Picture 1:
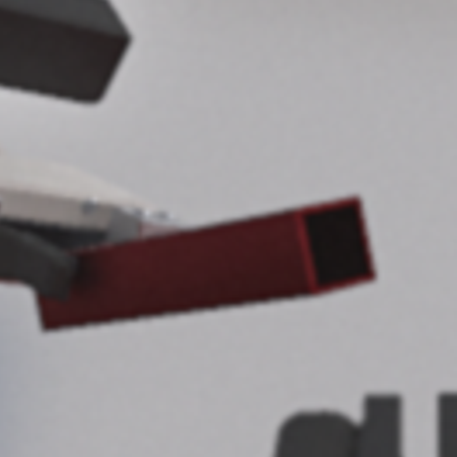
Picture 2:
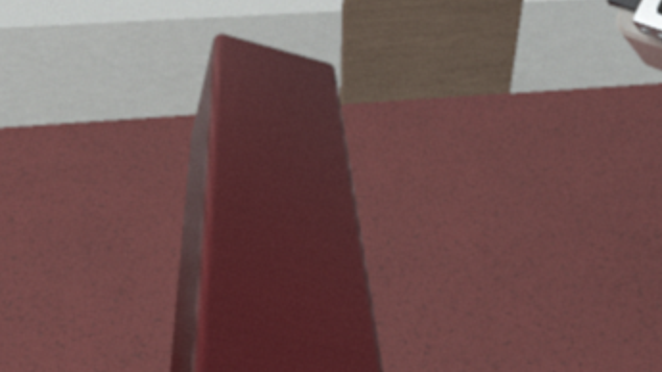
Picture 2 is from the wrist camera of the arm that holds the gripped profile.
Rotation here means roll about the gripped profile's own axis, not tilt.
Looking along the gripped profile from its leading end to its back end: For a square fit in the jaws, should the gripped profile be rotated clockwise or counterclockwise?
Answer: clockwise
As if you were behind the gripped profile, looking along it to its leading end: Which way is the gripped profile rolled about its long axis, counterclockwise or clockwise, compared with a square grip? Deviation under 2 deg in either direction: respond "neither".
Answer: clockwise
